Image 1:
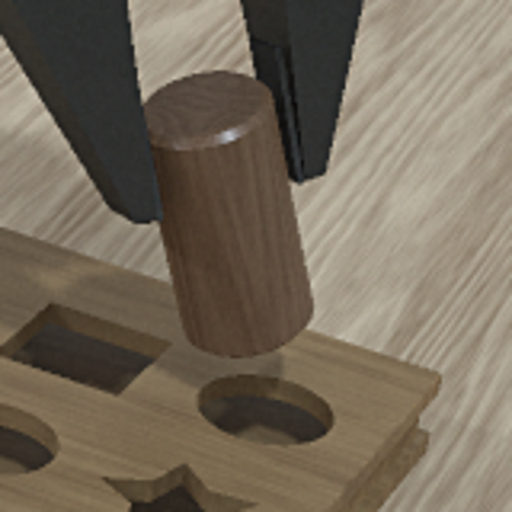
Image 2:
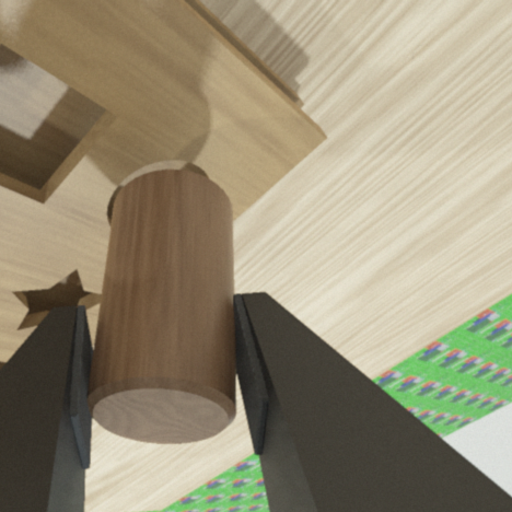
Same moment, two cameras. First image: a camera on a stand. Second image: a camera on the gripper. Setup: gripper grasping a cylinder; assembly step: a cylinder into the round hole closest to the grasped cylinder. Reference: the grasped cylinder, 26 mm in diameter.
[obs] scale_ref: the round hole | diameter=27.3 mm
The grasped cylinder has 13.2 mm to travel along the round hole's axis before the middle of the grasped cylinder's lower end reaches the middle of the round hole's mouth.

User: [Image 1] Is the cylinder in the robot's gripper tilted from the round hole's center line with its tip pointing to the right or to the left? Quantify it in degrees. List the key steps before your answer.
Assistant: Tip at [249, 322]
30 mm back along its center line: [221, 192]
If it were straight, that would be at [273, 182]
The difference has a component of 49.4 px to the left
At about 5.3 px/mm, that's 49.4 / 5.3 = 9.3 mm
Its back end leans asin(9.3 / 30) = 18° that way, so its tip points to the right
=> 18 deg right
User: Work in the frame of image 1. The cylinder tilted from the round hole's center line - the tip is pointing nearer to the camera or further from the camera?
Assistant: Further
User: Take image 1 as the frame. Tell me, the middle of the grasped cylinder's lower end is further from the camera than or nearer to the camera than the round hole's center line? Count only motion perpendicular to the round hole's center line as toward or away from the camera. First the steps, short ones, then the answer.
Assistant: Image 1: tip at [249, 322], round hole at [265, 409]
Image 2: tip at [173, 211], round hole at [160, 204]
Let g be the gap along the axis, d the offset away from image 1's camera, and s the offset to the right in image 1
s ≈ -5.9 mm
In image 1 it looks 16.2 mm out along the axis: 0.88 g + 0.48 d = 16.2
In image 2 it looks 2.4 mm out along the axis: 0.74 g - 0.5 d + 0.46 s = 2.4
Solving: g = 13.3 mm, d = 9.4 mm
=> Further
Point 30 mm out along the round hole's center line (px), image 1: [289, 272]
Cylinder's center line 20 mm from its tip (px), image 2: [168, 283]
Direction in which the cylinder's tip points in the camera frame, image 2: [0.06, -0.84, 0.54]
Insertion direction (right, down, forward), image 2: [-0.29, -0.81, 0.51]
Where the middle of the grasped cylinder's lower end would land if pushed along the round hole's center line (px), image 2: [156, 170]
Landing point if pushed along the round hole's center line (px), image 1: [239, 381]
